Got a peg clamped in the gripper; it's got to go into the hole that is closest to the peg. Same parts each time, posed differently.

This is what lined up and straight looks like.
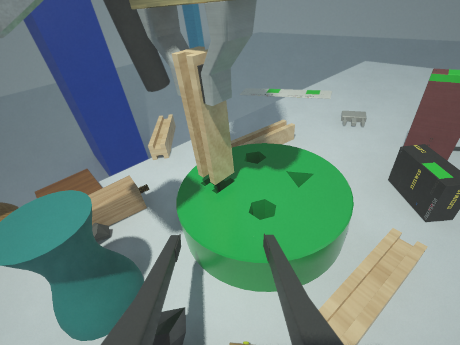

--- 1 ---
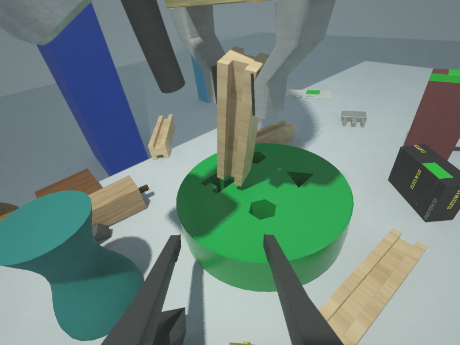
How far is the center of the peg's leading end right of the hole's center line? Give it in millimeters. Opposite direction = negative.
15.8

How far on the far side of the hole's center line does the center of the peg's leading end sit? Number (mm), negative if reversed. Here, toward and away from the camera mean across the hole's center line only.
-4.2

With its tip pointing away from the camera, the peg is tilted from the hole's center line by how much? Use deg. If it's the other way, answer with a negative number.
14

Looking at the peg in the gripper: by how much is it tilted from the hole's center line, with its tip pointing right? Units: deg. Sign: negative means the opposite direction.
-7

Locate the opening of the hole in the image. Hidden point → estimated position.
(217, 181)

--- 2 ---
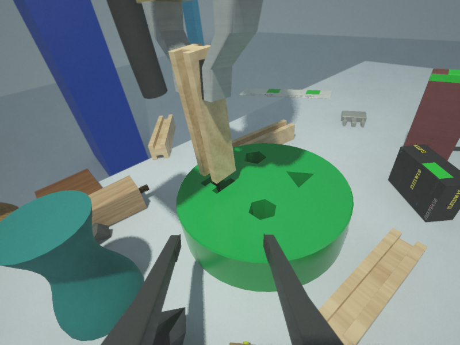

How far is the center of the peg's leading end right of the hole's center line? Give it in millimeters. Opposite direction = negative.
1.5

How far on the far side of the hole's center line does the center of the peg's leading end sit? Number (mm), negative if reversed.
-1.6

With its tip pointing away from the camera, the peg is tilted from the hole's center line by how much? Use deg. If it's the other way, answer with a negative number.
0

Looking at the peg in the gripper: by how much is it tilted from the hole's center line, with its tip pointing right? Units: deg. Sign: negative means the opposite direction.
2

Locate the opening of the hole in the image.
(217, 181)

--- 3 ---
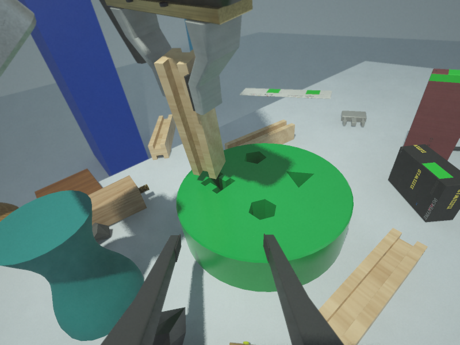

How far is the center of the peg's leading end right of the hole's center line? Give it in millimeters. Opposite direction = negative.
-5.0

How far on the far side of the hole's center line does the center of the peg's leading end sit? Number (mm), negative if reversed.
8.4

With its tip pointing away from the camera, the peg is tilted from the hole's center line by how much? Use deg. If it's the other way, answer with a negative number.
9

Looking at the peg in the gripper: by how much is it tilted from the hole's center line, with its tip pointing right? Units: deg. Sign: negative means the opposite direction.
3

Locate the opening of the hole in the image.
(217, 181)
